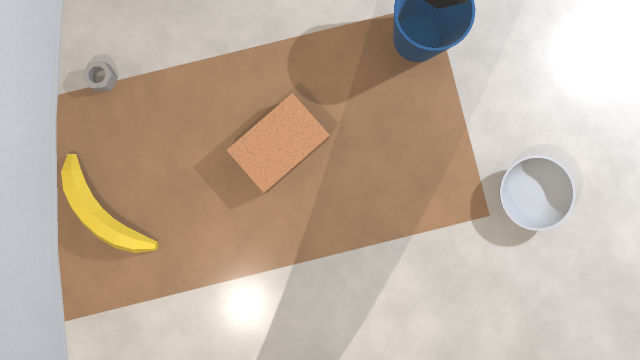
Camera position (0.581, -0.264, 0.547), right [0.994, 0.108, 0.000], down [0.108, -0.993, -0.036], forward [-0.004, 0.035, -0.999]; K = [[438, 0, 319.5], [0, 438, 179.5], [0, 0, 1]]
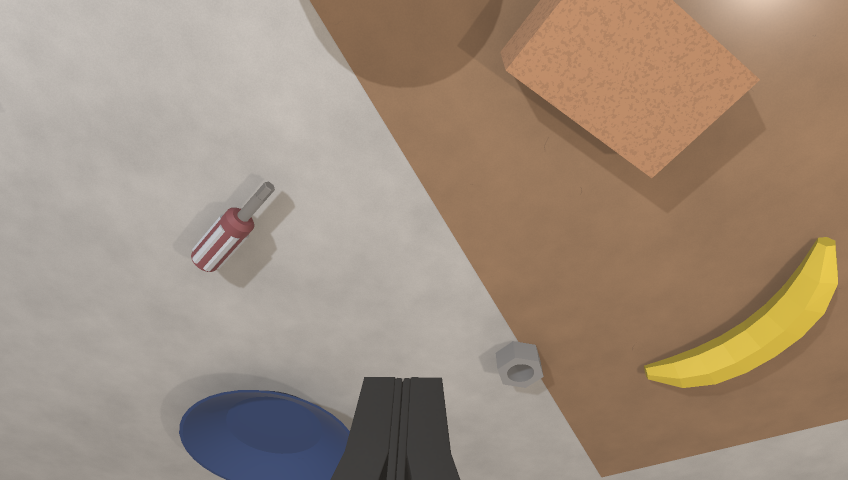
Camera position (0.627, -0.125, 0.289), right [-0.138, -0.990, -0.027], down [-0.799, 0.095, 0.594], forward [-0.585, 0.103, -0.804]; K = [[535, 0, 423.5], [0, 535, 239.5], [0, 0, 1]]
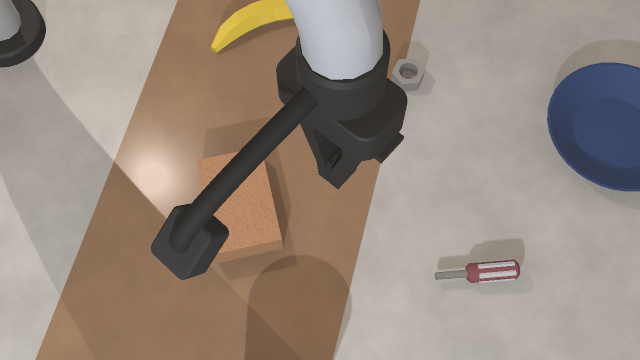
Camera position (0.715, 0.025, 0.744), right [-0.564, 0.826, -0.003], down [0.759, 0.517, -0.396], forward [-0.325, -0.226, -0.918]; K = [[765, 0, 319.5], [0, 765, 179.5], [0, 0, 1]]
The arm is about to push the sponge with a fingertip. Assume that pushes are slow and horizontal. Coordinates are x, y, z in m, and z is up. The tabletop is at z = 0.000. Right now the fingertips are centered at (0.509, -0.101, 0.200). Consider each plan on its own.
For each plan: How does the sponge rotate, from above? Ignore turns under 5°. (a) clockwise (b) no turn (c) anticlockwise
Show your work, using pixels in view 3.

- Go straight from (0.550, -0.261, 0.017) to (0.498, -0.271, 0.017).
Center of mass: (239, 204)
Path: (182, 194) to (205, 151)
Looking along the push, its line passes 0.058 m left of the center of mass.
Pushing on the left turns it clockwise.
Answer: a

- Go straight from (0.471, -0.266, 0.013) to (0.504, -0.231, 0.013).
Center of mass: (239, 204)
Path: (225, 136) to (233, 177)
Looking along the push, its line passes 0.001 m right of the center of mass.
That leaves almost no lever to turn it.
Answer: b
